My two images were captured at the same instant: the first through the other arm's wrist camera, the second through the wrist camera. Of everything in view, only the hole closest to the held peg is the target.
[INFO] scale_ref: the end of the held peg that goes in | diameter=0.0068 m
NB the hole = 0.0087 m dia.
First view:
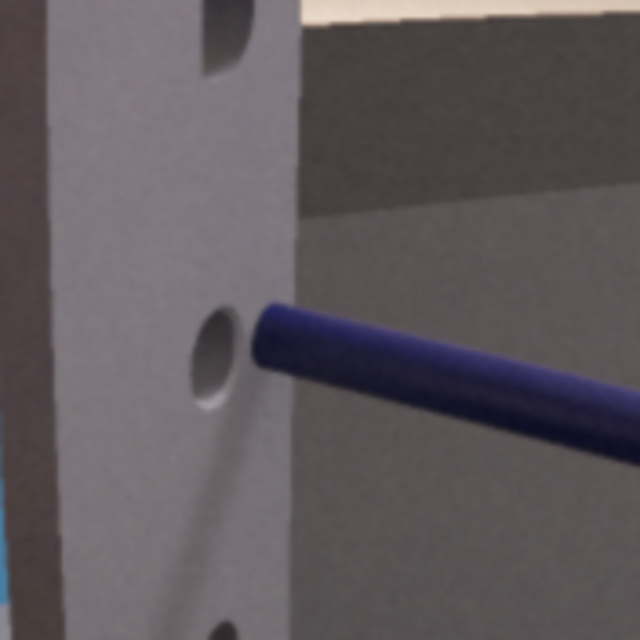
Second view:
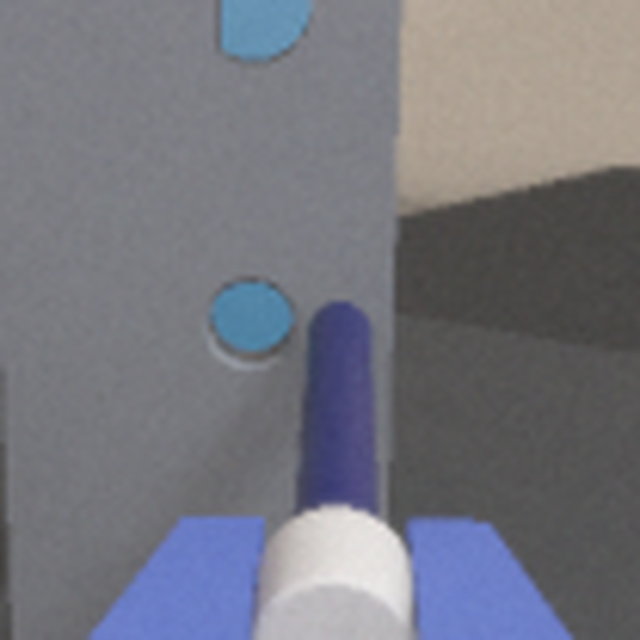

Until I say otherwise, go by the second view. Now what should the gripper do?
Move the held peg 9.3 mm to the left and 0.8 mm toward the top of the picture. Then guide it straight in.
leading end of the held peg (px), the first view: [268, 335]
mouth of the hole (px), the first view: [217, 357]
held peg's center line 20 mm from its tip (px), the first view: [454, 381]
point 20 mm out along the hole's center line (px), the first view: [412, 398]
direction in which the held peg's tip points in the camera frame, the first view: [-0.90, -0.28, 0.33]
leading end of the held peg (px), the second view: [339, 332]
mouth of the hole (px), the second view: [251, 324]
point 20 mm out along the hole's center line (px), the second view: [245, 375]
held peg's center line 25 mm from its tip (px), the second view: [338, 407]
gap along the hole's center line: 0.3 mm
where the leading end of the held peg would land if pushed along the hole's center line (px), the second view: [339, 332]
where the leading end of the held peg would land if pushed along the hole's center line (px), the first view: [266, 335]

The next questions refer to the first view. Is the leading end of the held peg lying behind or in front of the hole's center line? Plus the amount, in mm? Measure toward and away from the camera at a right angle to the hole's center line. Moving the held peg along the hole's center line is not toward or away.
8.8 mm behind

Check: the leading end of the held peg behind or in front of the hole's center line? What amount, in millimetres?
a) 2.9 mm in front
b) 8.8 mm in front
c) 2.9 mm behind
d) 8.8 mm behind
d
